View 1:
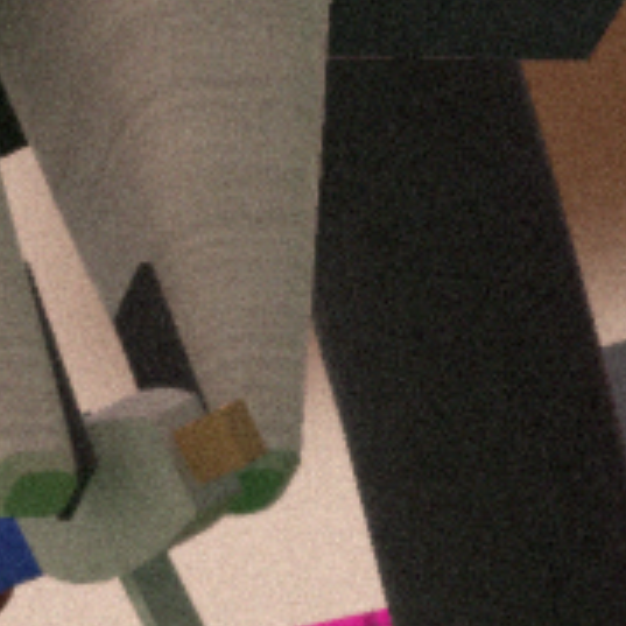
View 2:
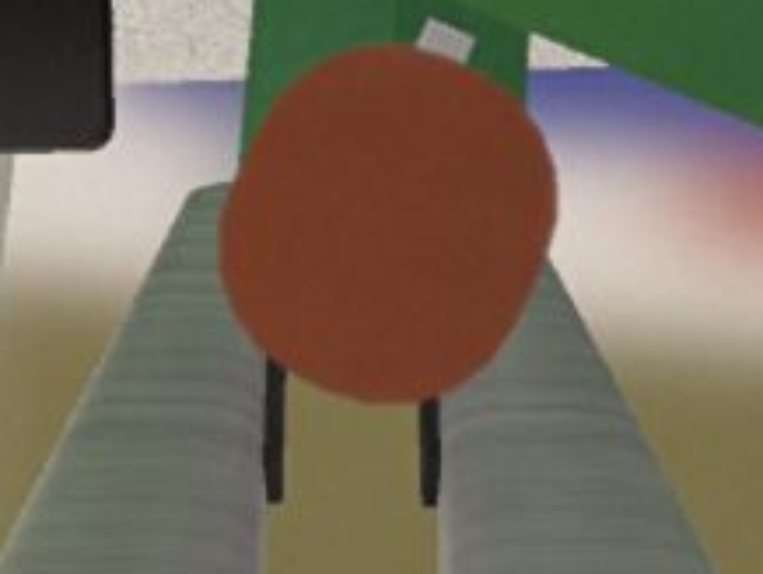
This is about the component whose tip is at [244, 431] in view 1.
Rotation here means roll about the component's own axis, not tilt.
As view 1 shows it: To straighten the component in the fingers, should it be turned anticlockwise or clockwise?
Clockwise
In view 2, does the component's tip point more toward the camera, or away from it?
Away
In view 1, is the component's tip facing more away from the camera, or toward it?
Toward
